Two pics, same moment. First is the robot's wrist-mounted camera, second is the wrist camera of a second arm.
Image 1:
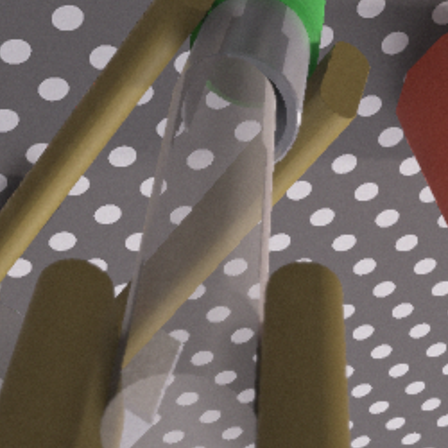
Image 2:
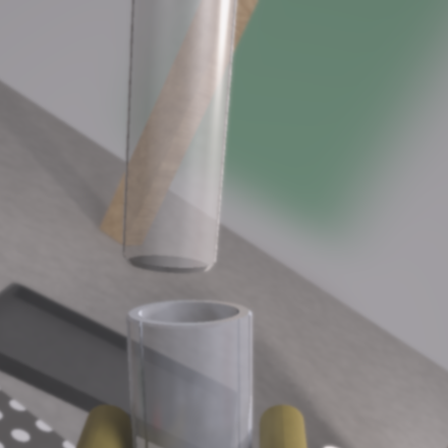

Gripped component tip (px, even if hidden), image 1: [224, 100]
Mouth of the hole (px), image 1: [234, 115]
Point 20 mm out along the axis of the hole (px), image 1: [218, 168]
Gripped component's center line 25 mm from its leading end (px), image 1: [212, 189]
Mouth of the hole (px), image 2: [189, 311]
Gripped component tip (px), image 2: [168, 263]
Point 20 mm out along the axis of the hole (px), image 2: [185, 174]
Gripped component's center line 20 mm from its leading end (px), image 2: [177, 126]
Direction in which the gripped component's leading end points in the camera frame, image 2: [-0.10, 0.94, 0.33]
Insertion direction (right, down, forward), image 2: [0.00, 0.96, 0.28]
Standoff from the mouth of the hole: 6.8 mm
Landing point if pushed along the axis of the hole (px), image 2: [170, 307]
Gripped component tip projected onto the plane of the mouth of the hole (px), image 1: [229, 84]

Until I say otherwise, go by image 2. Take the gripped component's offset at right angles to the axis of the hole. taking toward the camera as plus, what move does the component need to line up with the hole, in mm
+3.7 mm

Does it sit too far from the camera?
Yes.

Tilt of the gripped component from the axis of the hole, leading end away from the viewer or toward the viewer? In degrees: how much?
4° away

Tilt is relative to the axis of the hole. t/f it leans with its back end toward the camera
true

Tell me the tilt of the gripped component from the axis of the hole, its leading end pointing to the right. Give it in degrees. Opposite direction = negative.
-5

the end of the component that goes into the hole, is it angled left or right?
left
